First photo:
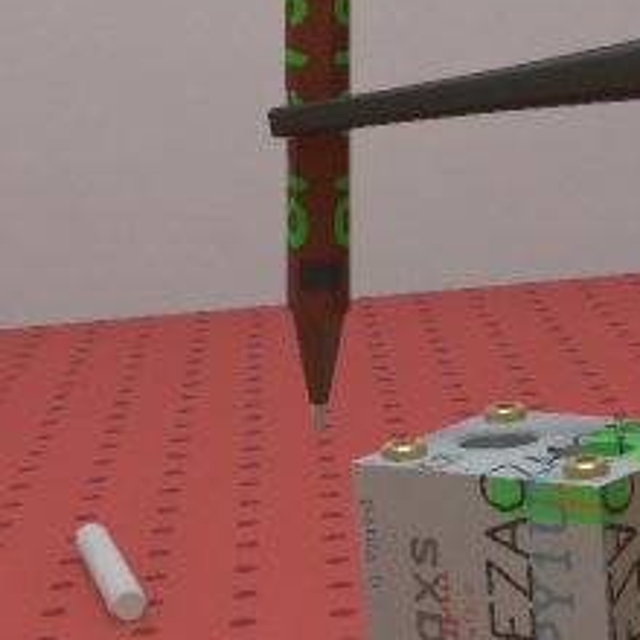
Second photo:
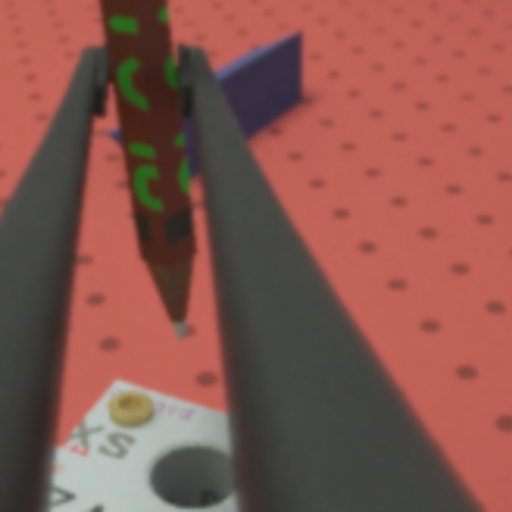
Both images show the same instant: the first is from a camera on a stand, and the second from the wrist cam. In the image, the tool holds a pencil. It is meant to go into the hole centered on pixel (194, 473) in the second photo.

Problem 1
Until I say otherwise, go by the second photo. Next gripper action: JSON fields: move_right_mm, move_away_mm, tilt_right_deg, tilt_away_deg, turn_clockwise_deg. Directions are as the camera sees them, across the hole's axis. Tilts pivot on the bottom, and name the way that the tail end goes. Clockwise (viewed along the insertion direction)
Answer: {"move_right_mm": 1.2, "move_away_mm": -26.5, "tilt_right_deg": 4, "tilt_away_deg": 6, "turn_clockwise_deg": 0}
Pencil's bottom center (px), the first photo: (319, 433)
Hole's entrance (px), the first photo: (498, 439)
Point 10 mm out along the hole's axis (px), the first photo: (493, 372)
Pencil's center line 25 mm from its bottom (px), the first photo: (318, 268)
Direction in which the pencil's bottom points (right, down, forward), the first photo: [-0.01, 0.97, 0.24]
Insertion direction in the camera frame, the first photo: [0.08, 0.98, 0.16]
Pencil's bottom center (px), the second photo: (181, 338)
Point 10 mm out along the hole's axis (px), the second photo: (192, 421)
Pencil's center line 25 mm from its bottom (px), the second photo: (163, 212)
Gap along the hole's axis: 2.3 mm
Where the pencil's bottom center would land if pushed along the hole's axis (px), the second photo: (181, 350)
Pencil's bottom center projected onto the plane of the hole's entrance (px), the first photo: (320, 448)
